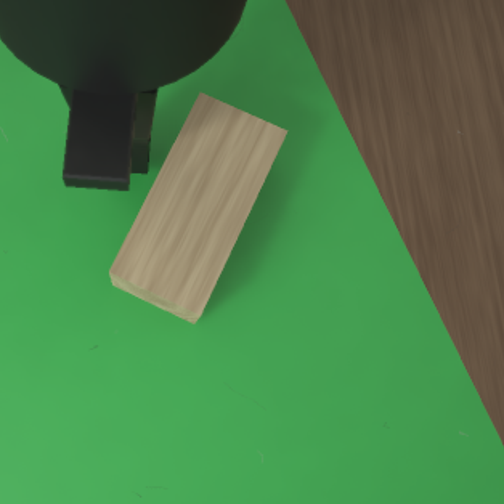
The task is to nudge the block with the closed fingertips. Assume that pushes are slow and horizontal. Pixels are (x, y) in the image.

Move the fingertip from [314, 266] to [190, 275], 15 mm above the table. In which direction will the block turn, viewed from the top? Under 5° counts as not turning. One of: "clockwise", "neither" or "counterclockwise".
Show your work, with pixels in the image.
In the image, it goes mostly left.
The center of mass is at [197, 210].
The push's line passes below the center of mass.
Pushing left, below the center of mass, turns it clockwise.
Answer: clockwise
